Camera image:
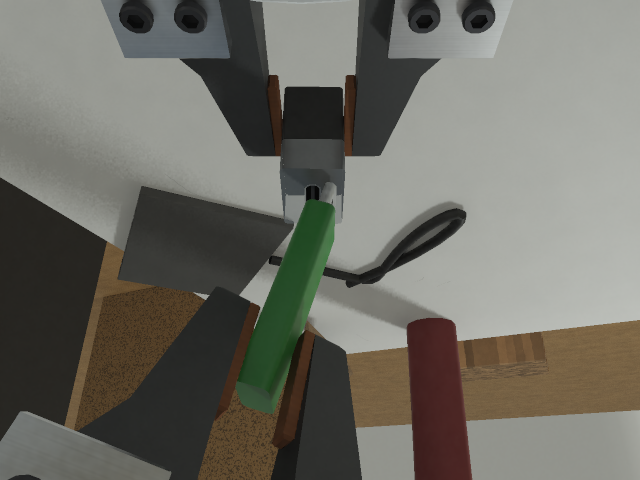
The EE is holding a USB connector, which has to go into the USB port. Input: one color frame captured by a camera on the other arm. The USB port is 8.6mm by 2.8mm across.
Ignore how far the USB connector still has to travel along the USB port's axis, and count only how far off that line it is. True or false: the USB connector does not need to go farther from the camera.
False
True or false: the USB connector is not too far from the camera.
True
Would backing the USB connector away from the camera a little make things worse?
No
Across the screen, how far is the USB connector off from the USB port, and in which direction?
3.8 mm to the right
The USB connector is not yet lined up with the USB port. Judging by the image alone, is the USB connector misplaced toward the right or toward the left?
Toward the right
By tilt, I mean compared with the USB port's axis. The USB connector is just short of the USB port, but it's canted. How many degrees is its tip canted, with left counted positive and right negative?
-16°
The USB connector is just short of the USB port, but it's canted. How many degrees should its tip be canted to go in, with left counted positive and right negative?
+16°
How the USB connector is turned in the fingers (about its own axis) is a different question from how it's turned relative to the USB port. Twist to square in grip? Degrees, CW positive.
+27°
